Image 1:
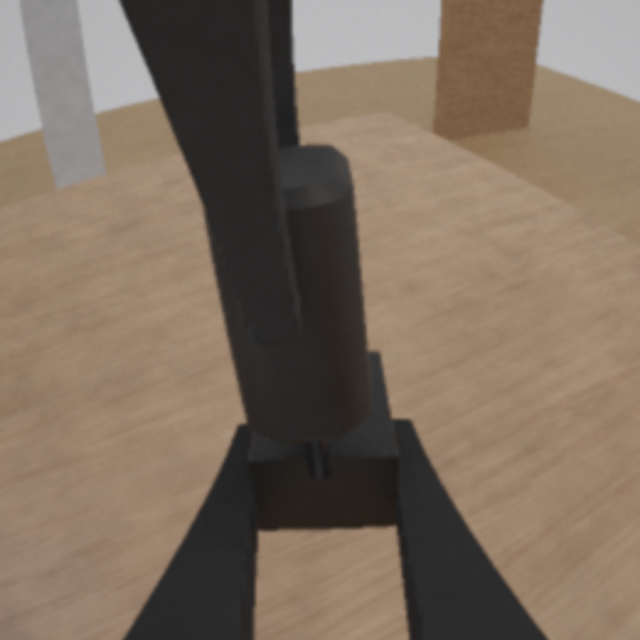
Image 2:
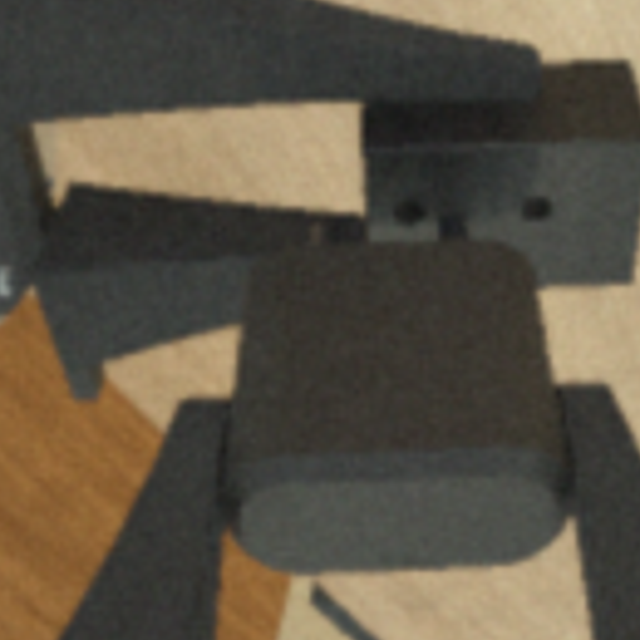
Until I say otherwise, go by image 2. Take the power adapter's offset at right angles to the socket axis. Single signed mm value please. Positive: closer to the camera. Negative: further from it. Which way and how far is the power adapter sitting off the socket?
-2
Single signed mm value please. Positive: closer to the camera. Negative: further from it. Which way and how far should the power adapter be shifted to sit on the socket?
2
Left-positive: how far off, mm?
13 mm
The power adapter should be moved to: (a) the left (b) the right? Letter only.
b
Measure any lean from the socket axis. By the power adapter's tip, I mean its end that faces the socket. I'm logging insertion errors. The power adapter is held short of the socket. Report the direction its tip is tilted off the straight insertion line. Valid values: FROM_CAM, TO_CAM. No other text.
FROM_CAM
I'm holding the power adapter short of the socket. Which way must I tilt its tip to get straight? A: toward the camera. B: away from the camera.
A
